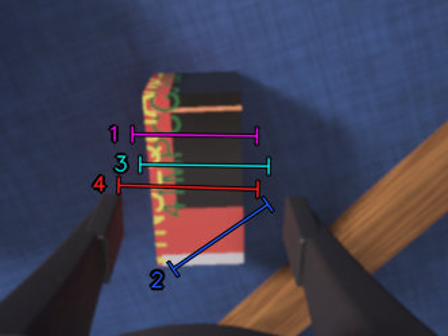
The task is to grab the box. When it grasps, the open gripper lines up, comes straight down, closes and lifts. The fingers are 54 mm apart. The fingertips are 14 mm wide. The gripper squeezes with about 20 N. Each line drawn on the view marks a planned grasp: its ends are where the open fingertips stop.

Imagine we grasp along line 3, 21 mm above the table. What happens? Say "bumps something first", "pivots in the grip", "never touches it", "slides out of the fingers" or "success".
success
